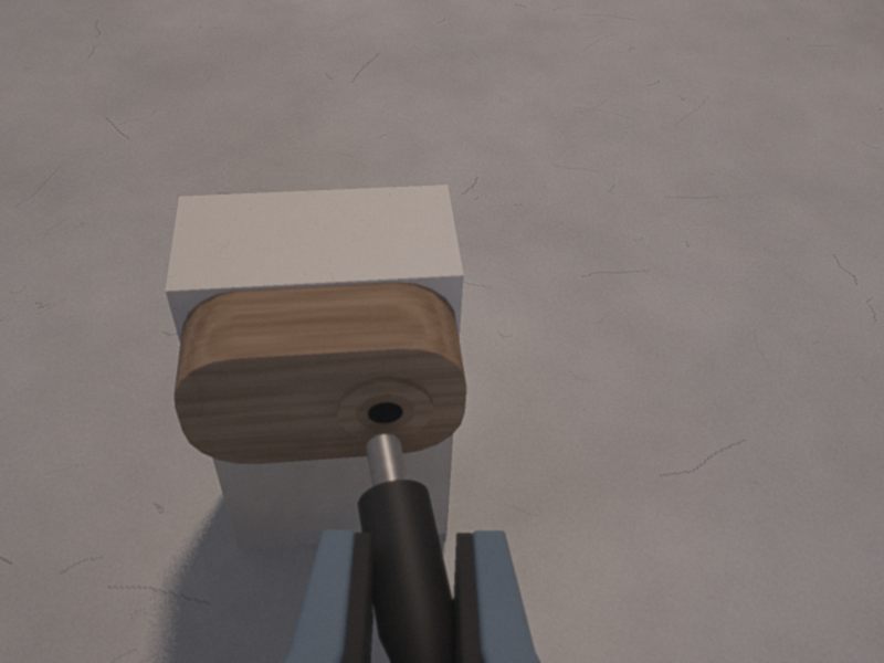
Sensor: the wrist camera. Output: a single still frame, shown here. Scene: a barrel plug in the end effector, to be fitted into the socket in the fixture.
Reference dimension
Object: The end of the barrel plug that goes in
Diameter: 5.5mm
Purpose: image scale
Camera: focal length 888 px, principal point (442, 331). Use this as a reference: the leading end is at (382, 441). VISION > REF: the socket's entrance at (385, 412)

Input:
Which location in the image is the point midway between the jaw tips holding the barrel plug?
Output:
(413, 576)

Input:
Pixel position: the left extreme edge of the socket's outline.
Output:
(367, 414)

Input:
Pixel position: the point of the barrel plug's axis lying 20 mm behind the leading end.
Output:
(403, 553)

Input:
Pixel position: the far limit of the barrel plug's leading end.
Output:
(382, 447)

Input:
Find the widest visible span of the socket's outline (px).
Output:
36 px

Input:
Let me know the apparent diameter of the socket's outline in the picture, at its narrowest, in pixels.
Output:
22 px

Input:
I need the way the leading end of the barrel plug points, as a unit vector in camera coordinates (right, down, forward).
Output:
[-0.20, -0.73, 0.66]

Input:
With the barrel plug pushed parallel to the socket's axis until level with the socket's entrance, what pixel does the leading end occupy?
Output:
(380, 420)

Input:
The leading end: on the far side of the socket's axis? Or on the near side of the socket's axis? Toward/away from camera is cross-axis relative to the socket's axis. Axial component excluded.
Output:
far side

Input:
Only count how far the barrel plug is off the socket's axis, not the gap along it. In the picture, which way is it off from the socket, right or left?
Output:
left

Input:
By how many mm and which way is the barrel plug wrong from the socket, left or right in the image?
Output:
0.8 mm left

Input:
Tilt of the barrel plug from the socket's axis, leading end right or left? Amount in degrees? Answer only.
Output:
left, 5°

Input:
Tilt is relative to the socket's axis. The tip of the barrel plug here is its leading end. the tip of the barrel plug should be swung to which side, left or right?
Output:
right
